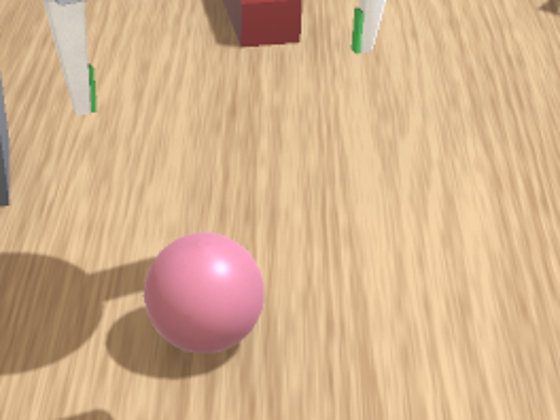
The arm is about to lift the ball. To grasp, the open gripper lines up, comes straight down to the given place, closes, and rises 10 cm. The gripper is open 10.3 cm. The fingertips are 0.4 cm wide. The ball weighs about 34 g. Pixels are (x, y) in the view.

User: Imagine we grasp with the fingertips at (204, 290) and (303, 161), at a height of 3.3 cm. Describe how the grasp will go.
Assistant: A finger hits the ball on the way in.
